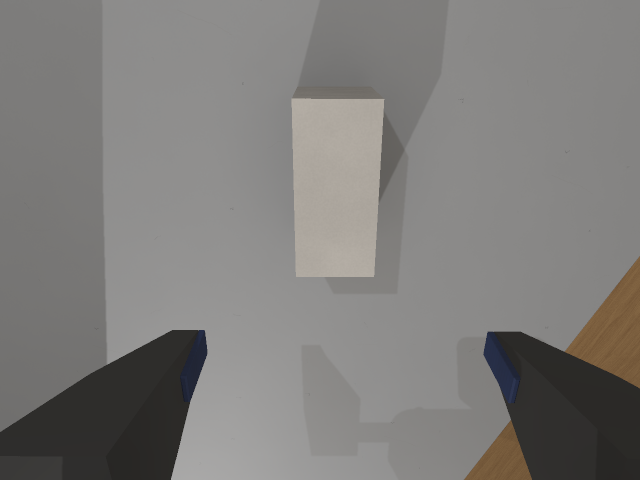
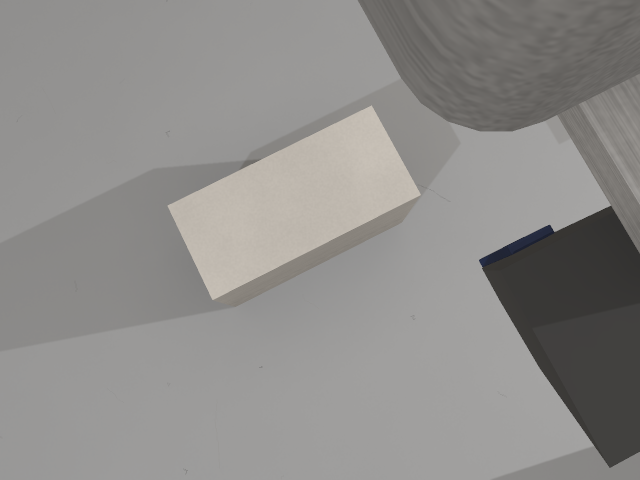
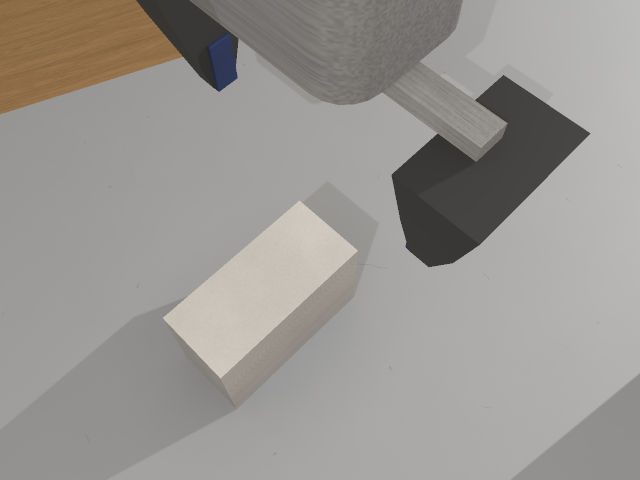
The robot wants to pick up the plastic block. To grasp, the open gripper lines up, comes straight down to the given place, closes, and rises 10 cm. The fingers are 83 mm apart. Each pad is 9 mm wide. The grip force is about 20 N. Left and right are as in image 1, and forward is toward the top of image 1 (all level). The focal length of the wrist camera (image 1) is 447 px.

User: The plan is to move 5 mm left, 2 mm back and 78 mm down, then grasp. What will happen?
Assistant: It's held firmly, and lifts cleanly.

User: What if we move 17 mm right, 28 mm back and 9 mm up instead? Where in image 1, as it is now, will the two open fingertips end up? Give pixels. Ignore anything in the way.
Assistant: (265, 434) and (536, 435)

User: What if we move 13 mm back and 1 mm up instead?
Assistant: (210, 378) and (479, 379)

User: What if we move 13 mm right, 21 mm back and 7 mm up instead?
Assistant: (252, 414) and (526, 415)

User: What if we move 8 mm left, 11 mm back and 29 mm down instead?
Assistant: (206, 317) and (432, 318)
